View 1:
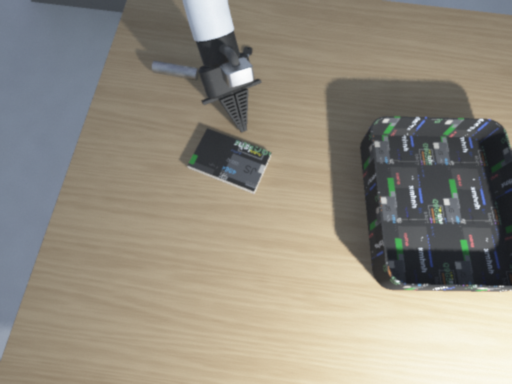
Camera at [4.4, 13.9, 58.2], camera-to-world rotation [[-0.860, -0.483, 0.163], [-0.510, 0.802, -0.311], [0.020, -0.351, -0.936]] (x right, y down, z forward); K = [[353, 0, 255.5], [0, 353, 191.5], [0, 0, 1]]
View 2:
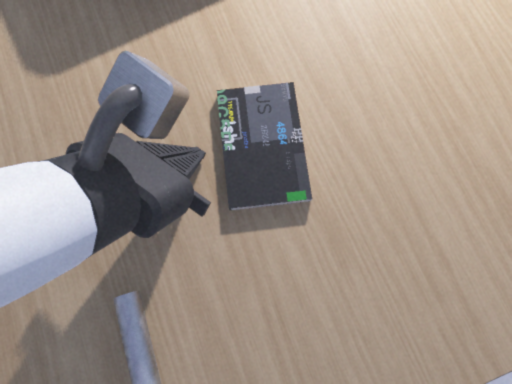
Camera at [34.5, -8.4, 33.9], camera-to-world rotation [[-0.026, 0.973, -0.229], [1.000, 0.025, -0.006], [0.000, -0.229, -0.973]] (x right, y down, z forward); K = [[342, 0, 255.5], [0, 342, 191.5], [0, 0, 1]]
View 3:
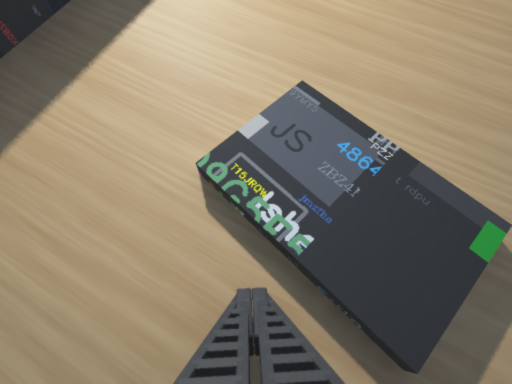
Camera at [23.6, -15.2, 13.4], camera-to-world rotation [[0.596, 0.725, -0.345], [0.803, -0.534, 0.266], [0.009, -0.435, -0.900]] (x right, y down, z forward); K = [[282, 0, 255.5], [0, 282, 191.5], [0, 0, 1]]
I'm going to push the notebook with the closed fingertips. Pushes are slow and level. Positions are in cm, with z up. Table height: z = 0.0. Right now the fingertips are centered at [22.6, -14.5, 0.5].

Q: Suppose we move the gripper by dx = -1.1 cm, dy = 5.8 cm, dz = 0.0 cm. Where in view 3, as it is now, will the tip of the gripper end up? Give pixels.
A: [333, 204]

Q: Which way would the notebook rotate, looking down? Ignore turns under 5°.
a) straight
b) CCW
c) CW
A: a

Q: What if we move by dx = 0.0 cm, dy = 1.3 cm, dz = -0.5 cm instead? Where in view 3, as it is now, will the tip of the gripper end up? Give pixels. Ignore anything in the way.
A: [274, 279]

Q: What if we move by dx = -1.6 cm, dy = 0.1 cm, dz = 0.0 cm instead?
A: [231, 264]

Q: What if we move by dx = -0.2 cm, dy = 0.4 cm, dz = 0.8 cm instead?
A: [258, 284]
